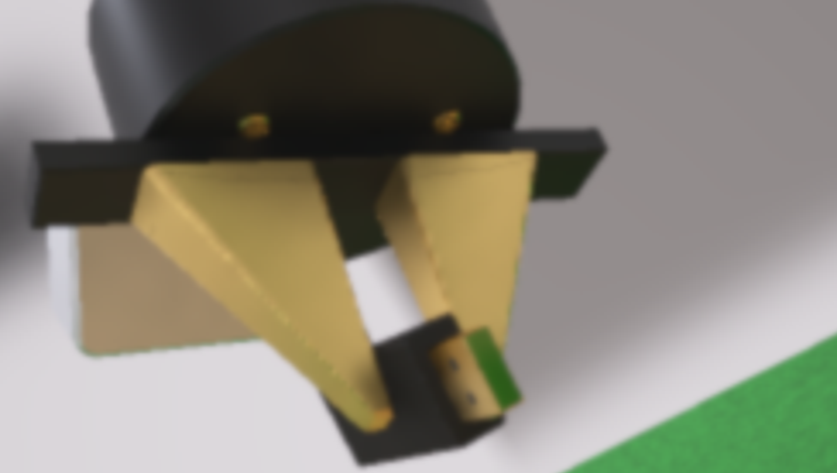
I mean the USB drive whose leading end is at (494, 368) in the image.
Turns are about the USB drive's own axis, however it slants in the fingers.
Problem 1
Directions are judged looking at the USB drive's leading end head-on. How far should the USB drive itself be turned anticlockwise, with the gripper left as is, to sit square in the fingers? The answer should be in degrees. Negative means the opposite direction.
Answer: -20
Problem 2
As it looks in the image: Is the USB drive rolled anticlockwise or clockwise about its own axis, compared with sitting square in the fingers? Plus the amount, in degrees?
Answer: 20° anticlockwise
